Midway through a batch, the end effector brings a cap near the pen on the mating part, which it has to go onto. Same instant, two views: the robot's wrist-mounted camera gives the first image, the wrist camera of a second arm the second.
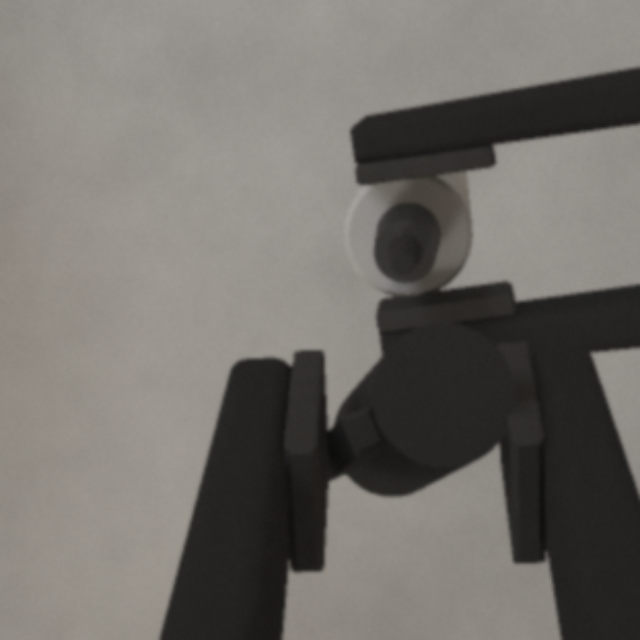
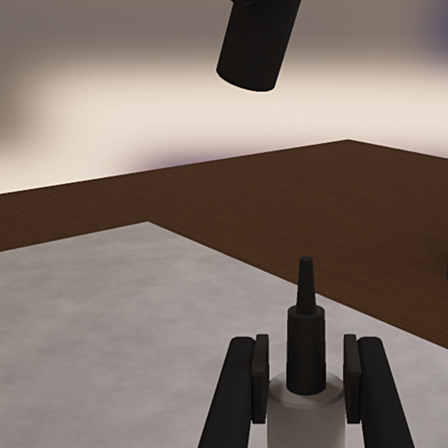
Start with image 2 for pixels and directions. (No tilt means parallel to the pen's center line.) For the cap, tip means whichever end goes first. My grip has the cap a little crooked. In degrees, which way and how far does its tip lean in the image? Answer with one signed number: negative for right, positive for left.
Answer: 16.9°

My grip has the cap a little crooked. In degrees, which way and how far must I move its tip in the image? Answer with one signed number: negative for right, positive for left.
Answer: -16.9°

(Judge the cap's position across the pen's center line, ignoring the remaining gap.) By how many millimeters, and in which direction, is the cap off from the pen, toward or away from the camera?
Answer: 2 mm away from the camera

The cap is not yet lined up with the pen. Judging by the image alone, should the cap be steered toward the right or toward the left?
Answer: Toward the right

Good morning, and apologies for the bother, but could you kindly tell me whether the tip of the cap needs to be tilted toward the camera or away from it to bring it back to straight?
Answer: Toward

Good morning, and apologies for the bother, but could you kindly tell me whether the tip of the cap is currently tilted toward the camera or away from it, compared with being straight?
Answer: Away
